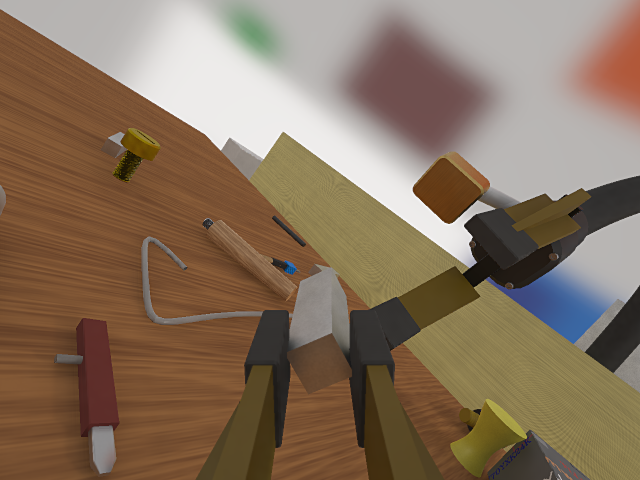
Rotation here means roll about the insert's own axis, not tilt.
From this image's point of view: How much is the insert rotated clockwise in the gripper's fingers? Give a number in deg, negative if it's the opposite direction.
-26
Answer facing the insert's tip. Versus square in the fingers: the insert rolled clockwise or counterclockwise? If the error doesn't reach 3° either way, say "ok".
clockwise
